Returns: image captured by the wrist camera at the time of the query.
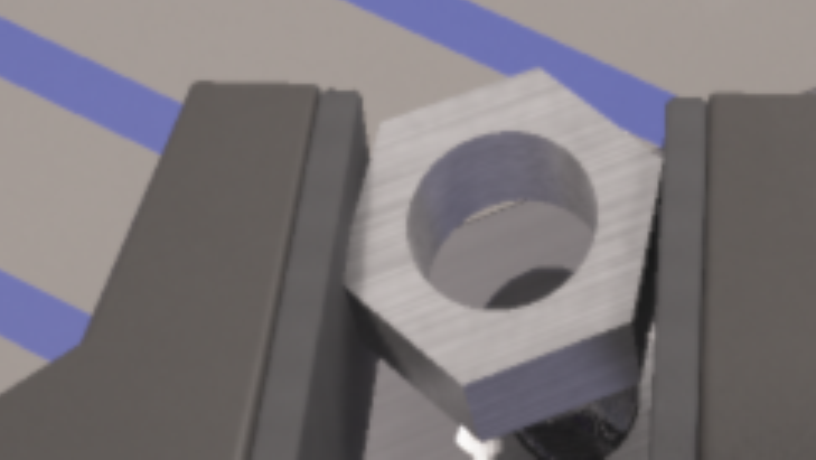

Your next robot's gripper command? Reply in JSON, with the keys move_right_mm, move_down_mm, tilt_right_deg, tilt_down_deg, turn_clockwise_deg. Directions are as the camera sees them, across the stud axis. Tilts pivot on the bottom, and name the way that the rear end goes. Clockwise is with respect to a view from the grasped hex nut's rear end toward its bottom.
{"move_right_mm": 0.0, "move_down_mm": 0.0, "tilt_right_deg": 2, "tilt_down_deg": 15, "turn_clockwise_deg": 0}
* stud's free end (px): [546, 342]
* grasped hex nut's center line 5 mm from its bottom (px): [506, 237]
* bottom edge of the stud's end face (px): [544, 420]
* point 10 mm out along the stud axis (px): [532, 314]
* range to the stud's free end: 13.2 cm
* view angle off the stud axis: 8.6°
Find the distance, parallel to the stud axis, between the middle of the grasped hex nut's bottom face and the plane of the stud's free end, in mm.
Hard to tell from nearly end-on: roughly 12 to 27 mm. A look from the side would help.
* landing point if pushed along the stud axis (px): [546, 342]
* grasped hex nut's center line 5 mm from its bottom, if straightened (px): [509, 267]
